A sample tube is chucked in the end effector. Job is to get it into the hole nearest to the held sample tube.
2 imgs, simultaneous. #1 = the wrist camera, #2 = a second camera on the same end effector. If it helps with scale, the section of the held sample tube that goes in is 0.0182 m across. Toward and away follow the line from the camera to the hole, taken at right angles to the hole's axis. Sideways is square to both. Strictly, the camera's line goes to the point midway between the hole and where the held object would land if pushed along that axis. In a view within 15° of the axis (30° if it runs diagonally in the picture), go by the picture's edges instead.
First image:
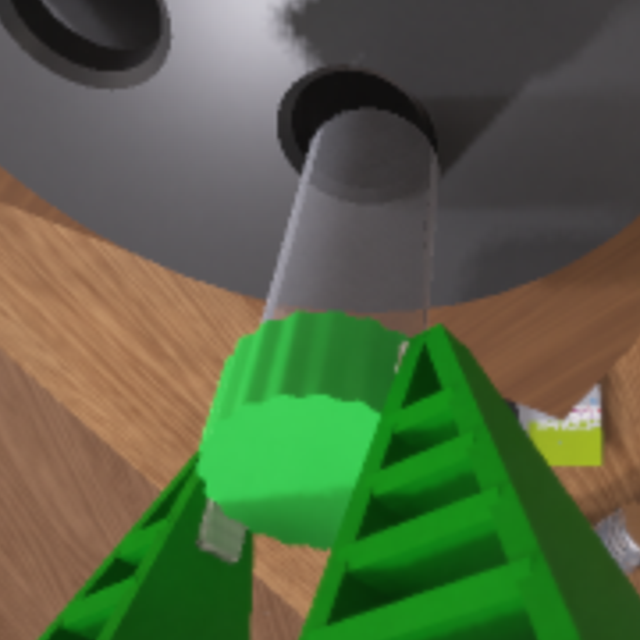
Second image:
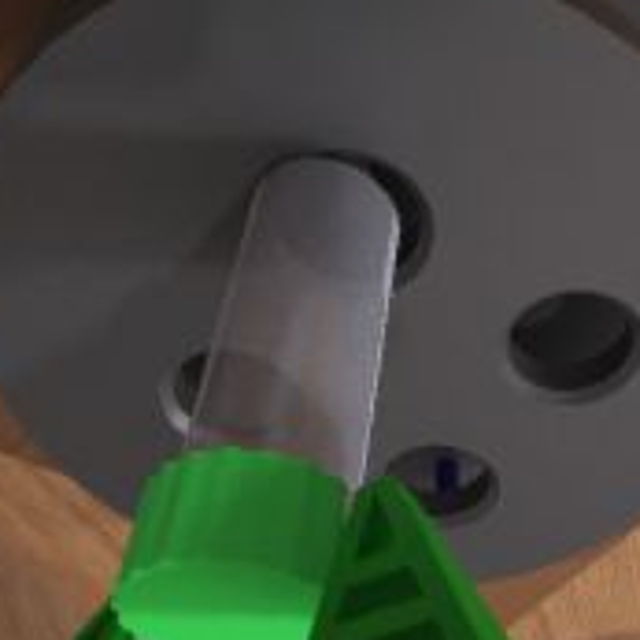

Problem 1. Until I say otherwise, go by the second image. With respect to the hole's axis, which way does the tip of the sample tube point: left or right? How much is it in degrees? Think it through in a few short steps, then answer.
Tip at [327, 217]
50 mm back along its center line: [256, 548]
If it were straight, that would be at [287, 530]
The difference has a component of 29.6 px left
At about 10.75 px/mm, that's 29.6 / 10.75 = 2.8 mm
Its back end leans asin(2.8 / 50) = 3° that way, so its tip points right
=> right, 3°
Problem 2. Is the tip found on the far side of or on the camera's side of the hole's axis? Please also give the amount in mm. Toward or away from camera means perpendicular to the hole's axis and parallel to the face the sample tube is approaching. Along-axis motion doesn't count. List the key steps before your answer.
The second image: tip at [327, 217], hole at [348, 229]
The first image: tip at [374, 165], hole at [357, 139]
Let g be the gap along the axis, d the offset away from the second image's camera, and s the offset to the right in the second image
s ≈ -2.7 mm
In the second image it looks -1.1 mm out along the axis: 0.57 g + 0.82 d + 0.02 s = -1.1
In the first image it looks 2.7 mm out along the axis: 0.56 g - 0.8 d + 0.2 s = 2.7
Solving: g = 2.0 mm, d = -2.7 mm
=> camera's side, 2.7 mm
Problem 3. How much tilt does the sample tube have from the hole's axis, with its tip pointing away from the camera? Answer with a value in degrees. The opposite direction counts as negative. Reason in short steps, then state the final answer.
If it were straight, the sample tube would be seen about 34° from end-on
It's seen about 39° from end-on
Its back end leans 39 - 34 = 5° away from the camera, so its tip points towards the camera
=> -5
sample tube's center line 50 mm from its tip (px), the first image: [331, 416]
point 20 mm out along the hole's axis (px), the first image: [332, 226]
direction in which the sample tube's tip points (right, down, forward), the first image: [-0.04, -0.69, 0.72]
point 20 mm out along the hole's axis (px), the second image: [337, 331]
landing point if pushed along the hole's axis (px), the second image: [329, 208]
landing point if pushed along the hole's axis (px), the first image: [376, 157]
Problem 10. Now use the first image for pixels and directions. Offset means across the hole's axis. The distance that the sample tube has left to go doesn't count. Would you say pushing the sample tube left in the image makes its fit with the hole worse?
No
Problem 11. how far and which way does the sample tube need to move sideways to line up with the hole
3.2 mm left
